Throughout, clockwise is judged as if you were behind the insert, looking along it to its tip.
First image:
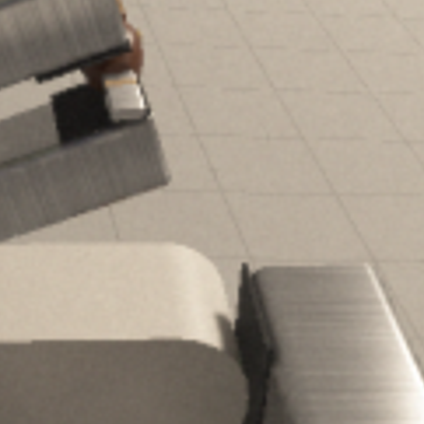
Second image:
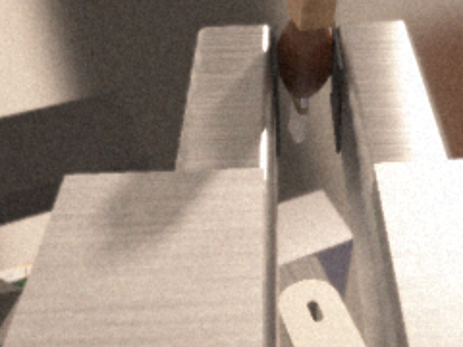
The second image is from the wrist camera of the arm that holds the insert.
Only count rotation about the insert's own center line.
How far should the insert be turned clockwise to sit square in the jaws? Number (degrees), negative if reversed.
17

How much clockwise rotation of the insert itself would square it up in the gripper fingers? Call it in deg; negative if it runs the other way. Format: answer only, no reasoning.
17
